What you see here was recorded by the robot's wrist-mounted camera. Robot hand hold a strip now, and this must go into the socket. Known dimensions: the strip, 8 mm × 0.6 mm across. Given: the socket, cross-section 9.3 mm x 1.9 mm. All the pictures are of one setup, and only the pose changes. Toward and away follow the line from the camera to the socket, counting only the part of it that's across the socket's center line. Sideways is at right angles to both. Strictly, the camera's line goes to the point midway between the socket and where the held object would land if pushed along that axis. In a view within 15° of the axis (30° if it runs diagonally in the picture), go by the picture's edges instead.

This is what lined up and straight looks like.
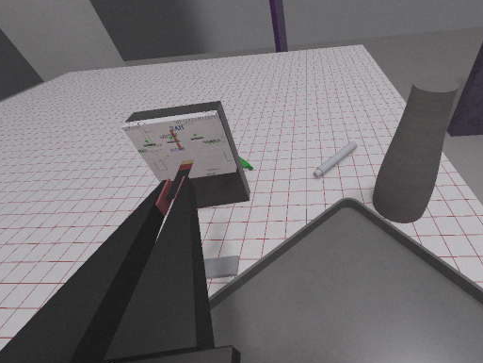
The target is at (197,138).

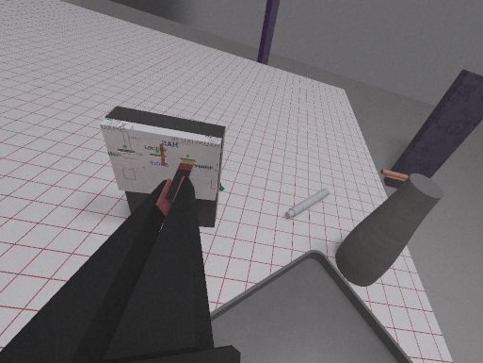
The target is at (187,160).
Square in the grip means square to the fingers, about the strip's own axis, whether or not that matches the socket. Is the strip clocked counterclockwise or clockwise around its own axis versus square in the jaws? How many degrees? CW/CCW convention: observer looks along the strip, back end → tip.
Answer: Clockwise, 22°

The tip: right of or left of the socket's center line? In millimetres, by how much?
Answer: Right, 0.3 mm

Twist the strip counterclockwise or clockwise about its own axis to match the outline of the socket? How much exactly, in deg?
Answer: 0°

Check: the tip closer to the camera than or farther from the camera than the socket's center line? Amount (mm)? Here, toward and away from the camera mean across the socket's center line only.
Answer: Closer, 0.3 mm
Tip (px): (188,160)

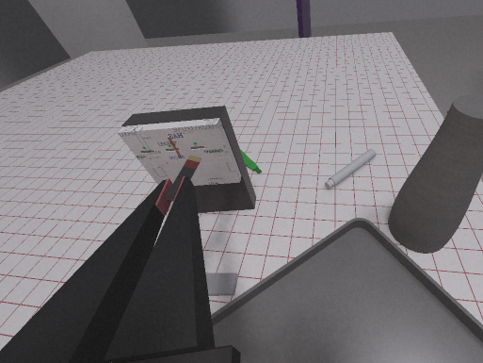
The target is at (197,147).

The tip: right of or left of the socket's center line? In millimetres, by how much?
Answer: Right, 1.4 mm

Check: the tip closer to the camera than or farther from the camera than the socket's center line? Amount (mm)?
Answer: Closer, 1.1 mm
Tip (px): (195,156)

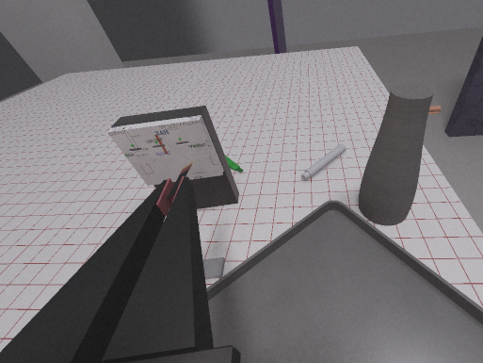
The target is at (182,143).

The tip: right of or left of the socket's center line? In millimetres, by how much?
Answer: Right, 9.4 mm

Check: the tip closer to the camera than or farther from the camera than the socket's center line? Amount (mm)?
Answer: Closer, 8.0 mm
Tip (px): (188,164)

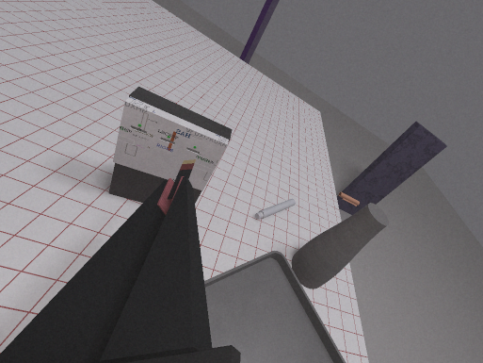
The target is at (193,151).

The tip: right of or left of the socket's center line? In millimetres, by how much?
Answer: Right, 0.1 mm

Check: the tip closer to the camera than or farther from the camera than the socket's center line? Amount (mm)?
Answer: Closer, 6.3 mm
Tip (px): (189,160)

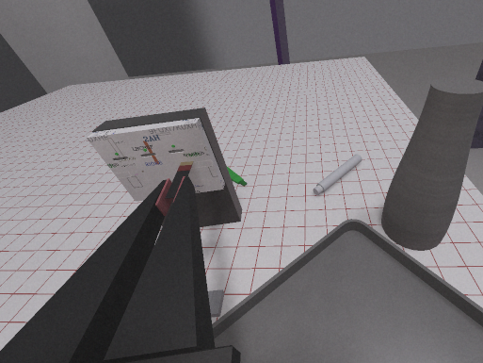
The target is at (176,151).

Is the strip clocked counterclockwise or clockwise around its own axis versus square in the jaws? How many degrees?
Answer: Clockwise, 6°

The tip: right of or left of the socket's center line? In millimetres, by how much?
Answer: Right, 9.1 mm

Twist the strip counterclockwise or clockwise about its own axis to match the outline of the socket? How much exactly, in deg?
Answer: Counterclockwise, 6°

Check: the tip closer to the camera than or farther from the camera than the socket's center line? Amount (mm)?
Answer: Farther, 4.2 mm
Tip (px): (187,162)

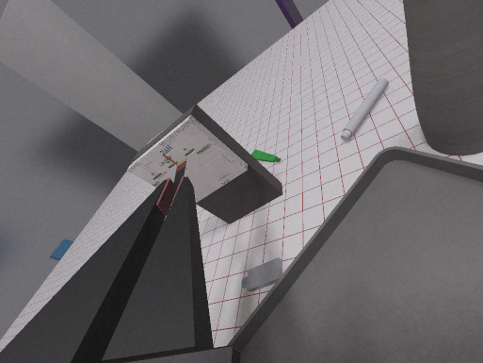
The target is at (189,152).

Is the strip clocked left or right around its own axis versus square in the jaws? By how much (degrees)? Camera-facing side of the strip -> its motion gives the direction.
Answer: Left, 25°

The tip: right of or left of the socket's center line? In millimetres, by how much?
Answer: Left, 2.5 mm

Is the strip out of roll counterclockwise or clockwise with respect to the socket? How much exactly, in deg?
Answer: Clockwise, 3°

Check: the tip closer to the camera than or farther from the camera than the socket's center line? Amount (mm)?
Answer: Closer, 1.1 mm
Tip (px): (182,160)

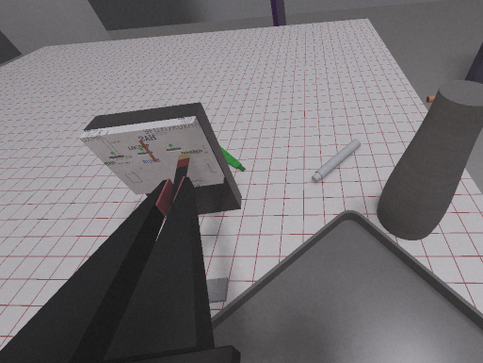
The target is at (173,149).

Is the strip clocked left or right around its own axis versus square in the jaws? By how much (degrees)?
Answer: Left, 9°

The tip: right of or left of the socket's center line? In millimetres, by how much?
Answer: Right, 6.9 mm

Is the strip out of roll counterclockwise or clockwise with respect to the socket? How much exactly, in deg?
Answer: Counterclockwise, 9°

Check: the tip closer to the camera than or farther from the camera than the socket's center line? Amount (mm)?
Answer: Farther, 0.3 mm
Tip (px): (184,154)
